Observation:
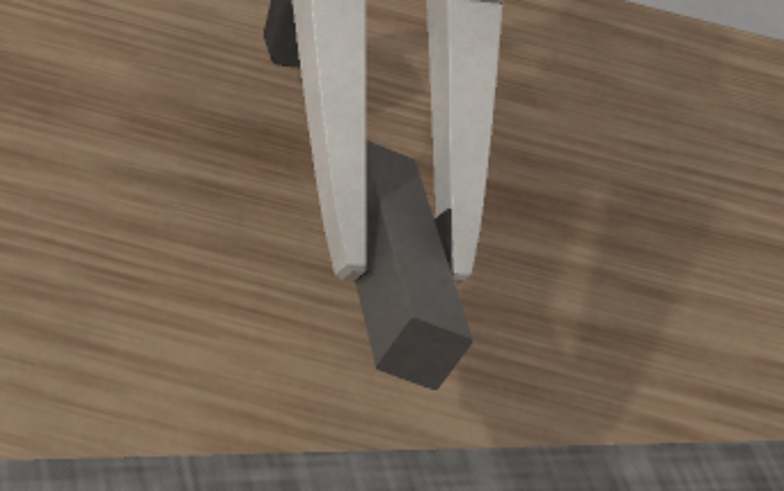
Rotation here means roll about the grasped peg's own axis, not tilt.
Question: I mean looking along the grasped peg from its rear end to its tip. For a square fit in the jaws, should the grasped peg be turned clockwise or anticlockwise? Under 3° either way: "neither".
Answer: Clockwise

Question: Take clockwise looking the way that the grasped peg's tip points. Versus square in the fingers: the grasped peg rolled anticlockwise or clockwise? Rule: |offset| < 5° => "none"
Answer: Anticlockwise

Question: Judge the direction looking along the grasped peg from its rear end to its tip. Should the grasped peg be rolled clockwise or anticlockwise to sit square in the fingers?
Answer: Clockwise
